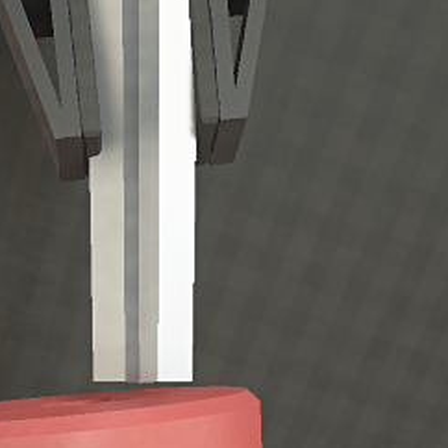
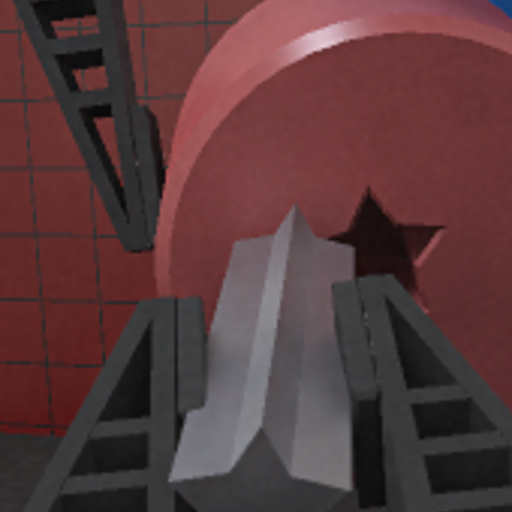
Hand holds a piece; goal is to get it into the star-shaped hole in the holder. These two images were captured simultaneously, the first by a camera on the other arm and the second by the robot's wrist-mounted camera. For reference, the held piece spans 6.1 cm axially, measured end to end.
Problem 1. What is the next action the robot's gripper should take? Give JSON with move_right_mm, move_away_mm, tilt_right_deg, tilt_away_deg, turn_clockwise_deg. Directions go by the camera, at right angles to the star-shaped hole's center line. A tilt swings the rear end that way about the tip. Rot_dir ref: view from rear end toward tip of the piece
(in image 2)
{"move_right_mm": 9.4, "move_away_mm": 2.4, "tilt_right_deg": 4, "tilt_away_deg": 1, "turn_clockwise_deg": -10}

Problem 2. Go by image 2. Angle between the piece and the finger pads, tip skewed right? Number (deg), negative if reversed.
5
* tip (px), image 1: [143, 380]
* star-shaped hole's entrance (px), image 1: [76, 403]
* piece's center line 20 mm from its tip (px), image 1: [143, 224]
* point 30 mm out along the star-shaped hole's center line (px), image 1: [54, 169]
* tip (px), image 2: [293, 262]
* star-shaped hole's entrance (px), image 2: [376, 260]
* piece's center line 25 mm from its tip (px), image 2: [282, 340]
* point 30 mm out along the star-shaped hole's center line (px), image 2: [403, 356]
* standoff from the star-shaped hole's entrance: 2 mm
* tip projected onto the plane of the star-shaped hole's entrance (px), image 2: [293, 256]
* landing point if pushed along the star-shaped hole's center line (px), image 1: [144, 397]
